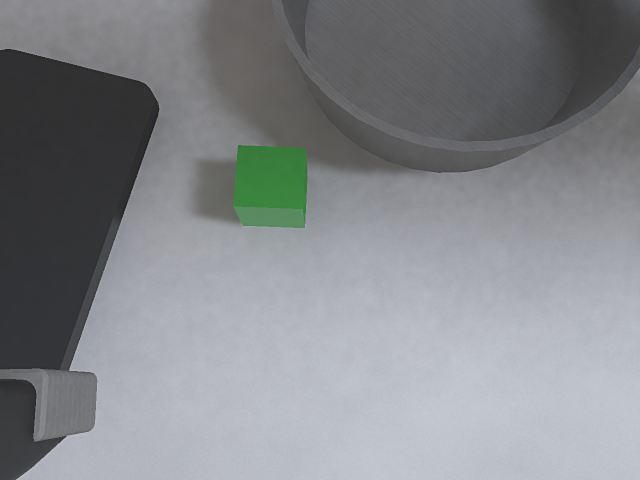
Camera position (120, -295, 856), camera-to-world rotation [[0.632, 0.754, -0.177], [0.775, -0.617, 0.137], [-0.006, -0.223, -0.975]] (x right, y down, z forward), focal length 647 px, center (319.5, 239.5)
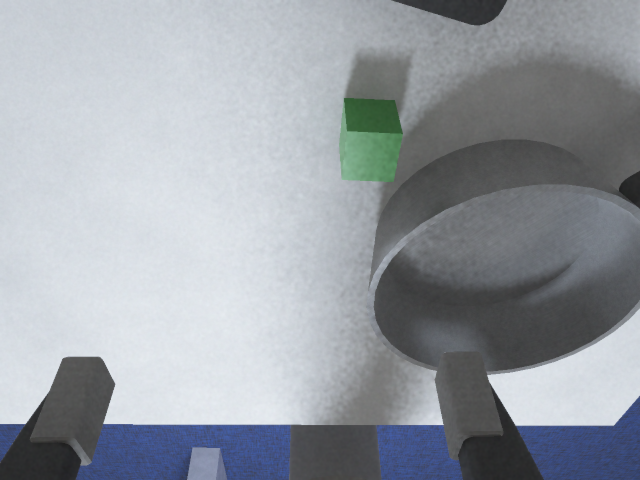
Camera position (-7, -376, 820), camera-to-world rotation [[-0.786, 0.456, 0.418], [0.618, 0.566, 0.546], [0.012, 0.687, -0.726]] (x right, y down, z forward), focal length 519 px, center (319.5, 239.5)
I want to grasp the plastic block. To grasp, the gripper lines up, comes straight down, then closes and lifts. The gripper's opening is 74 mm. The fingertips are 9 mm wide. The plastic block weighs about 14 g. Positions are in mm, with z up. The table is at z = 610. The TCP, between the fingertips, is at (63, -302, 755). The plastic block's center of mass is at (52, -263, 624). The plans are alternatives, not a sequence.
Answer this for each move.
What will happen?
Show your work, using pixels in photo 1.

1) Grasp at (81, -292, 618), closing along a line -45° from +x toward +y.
Open fingertips: (248, 401) and (274, 203)
Their height above the table: 8 mm
Way in: a finger hits the plastic block at (285, 187).
Answer: A finger hits the plastic block on the way in.

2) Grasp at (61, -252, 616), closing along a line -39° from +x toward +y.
Open fingertips: (312, 106) and (313, 290)
Their height above the table: 6 mm
Way in: a finger hits the pan at (296, 35).
Answer: A finger hits the pan on the way in.
